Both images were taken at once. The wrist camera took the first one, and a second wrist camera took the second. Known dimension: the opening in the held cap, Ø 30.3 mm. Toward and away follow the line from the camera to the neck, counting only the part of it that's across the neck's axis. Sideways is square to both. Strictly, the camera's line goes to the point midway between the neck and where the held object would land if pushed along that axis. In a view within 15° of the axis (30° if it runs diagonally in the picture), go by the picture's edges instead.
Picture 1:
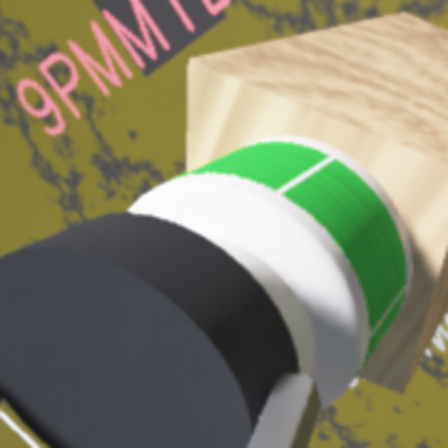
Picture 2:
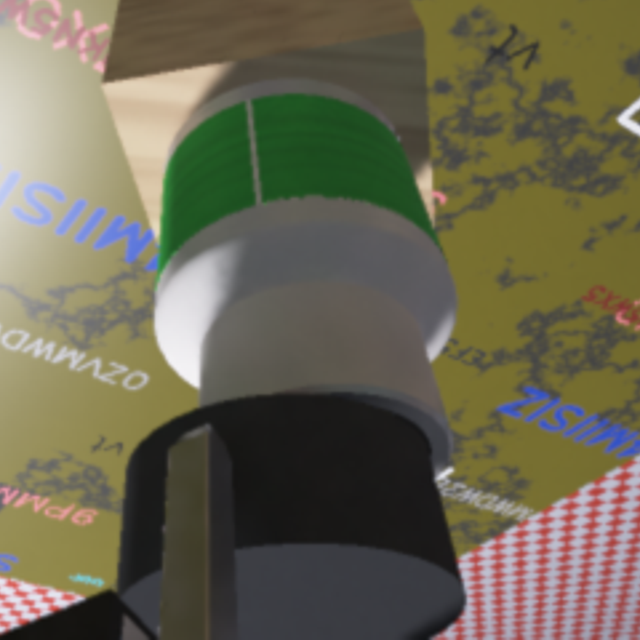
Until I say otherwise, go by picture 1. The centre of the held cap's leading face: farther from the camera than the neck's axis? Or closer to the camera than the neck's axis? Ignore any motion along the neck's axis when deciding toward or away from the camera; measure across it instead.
Closer
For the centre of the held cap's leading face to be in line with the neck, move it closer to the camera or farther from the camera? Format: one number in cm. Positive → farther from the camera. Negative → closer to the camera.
0.53
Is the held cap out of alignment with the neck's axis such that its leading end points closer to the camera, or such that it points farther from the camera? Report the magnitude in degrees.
Closer, 0.8°
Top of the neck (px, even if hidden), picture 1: (175, 370)
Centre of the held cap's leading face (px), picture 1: (179, 342)
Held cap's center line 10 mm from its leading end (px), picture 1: (128, 380)
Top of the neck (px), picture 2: (326, 462)
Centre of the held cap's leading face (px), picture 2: (277, 472)
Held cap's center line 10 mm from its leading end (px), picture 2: (286, 582)
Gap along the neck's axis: 0.08 cm
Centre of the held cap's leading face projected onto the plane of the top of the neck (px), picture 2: (276, 464)
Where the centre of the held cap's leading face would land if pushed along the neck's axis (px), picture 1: (182, 339)
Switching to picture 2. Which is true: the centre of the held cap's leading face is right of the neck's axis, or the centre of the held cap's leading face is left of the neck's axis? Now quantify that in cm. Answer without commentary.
Left, 0.57 cm
